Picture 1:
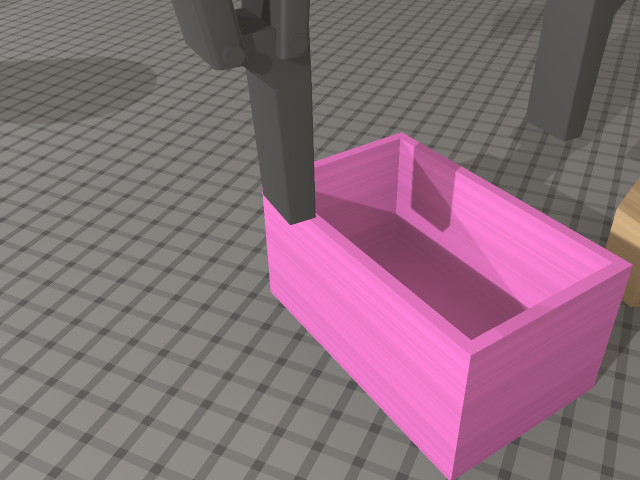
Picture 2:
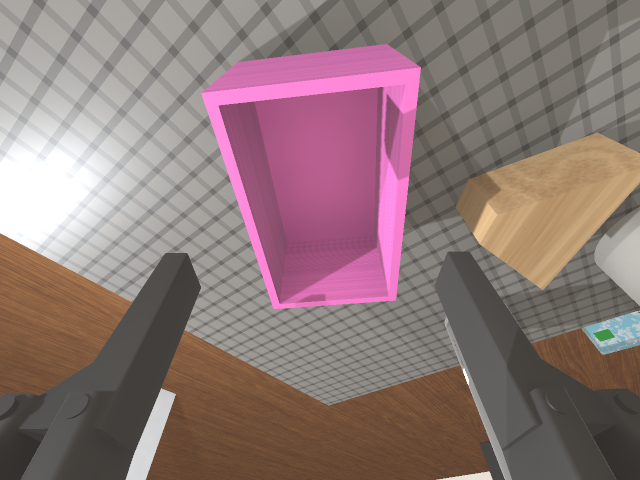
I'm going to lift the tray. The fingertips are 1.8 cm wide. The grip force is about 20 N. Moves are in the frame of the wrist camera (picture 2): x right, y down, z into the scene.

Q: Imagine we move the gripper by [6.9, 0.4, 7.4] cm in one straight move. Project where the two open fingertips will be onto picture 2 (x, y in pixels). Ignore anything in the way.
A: [359, 264] and [503, 264]

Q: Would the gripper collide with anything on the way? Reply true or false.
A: true
